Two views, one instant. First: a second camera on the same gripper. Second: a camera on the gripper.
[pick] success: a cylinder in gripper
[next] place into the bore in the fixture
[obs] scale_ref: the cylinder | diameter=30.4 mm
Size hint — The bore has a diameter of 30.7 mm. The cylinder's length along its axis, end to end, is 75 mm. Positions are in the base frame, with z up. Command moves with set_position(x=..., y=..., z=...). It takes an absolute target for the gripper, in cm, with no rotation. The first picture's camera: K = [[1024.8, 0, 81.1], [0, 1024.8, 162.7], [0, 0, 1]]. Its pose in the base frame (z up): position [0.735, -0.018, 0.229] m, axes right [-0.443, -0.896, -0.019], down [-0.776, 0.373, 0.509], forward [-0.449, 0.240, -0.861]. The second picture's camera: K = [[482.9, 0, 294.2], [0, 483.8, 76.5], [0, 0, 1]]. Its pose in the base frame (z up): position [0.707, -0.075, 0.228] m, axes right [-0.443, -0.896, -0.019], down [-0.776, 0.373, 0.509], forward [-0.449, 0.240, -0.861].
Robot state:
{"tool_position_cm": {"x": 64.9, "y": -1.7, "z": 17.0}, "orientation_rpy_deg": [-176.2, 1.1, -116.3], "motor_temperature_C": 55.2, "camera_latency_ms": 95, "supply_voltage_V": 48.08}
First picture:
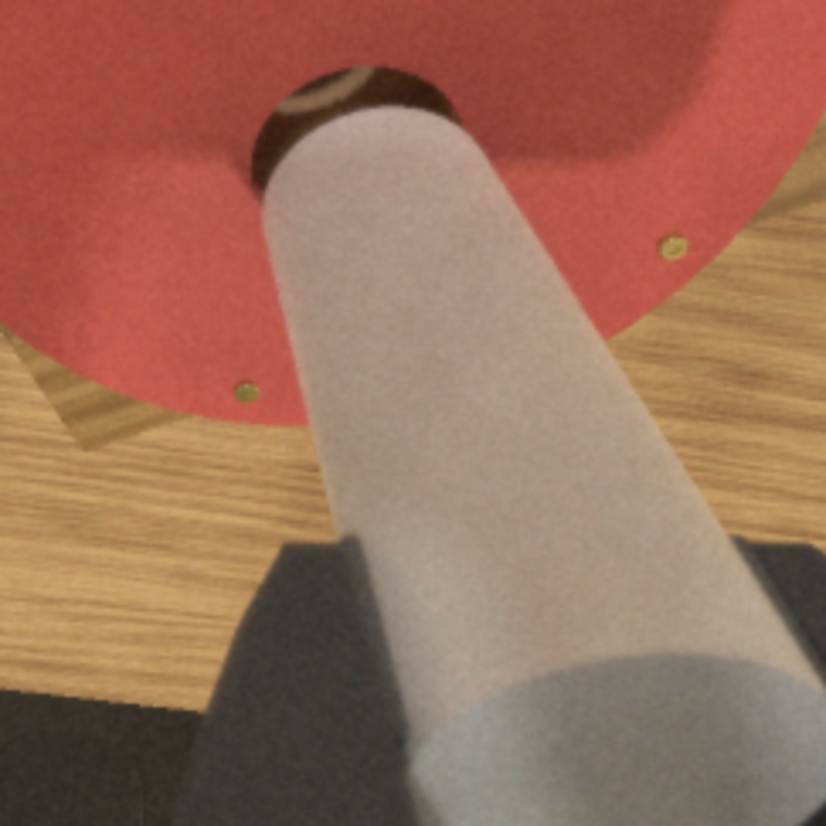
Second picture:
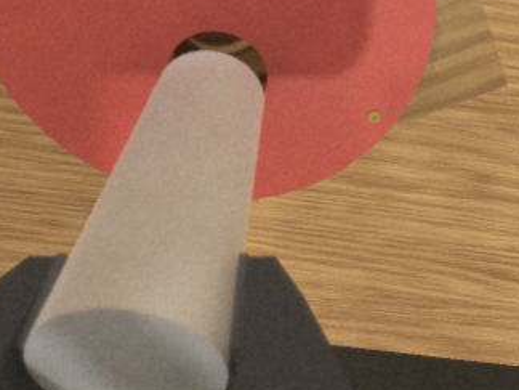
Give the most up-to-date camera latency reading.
95 ms

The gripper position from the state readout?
{"x": 64.9, "y": -1.7, "z": 17.0}

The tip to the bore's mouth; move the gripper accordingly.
set_position(x=64.9, y=-1.7, z=15.8)
